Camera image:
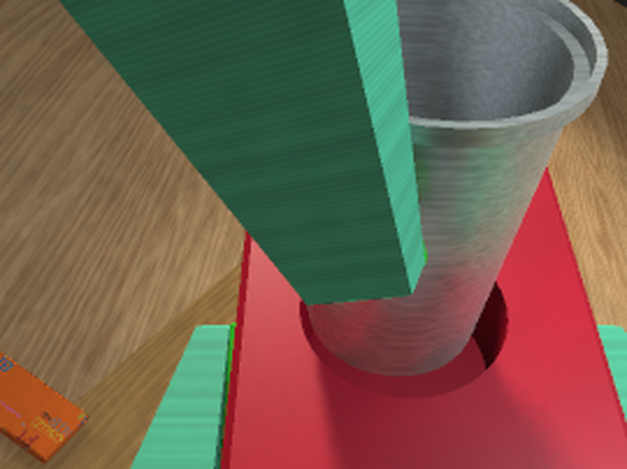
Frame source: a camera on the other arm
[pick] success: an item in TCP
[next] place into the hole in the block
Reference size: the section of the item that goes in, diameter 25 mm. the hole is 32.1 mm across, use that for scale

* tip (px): [390, 306]
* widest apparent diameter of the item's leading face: 167 px
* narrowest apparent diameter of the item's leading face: 127 px
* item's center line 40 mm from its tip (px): [432, 63]
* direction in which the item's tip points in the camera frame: [-0.03, 0.64, 0.77]
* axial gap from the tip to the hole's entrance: 2.3 mm
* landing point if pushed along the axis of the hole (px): [389, 315]
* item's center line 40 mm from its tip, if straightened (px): [420, 70]
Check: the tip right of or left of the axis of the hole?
left
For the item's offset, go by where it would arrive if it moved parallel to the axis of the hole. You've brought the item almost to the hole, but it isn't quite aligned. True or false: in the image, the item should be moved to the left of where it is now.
False
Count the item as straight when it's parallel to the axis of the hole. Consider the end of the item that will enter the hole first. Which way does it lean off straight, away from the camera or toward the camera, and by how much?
Toward the camera, 2°
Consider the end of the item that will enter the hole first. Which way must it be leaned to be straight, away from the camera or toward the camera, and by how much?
Away from the camera, 2°
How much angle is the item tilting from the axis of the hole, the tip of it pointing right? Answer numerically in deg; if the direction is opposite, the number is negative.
-2
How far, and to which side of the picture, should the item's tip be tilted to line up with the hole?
2° to the right
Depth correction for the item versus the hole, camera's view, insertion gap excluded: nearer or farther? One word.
farther
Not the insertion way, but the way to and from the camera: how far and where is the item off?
2.0 mm too close to the camera
